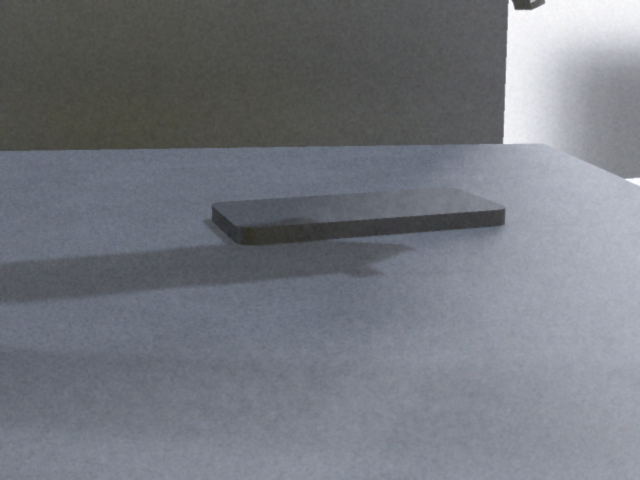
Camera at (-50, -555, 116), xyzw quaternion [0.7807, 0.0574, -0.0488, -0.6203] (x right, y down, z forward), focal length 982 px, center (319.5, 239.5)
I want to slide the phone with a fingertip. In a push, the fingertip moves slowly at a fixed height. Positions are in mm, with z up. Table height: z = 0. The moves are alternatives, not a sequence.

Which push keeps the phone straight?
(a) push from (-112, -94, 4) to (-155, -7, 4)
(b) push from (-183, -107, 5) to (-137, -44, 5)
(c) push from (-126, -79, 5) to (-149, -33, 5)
(b)

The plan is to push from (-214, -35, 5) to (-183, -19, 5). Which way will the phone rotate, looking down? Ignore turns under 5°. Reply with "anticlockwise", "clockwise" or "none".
none

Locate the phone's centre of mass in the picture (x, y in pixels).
(357, 213)

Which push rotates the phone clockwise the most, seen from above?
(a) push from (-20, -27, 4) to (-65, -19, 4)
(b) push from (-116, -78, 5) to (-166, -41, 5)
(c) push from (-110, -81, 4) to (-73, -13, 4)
(b)

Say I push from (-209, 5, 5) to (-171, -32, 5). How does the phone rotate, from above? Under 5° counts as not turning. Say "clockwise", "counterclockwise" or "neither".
counterclockwise

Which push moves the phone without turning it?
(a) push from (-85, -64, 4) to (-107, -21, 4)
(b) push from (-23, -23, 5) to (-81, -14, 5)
(a)

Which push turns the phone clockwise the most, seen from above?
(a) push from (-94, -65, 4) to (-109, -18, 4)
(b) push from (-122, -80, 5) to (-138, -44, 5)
(b)
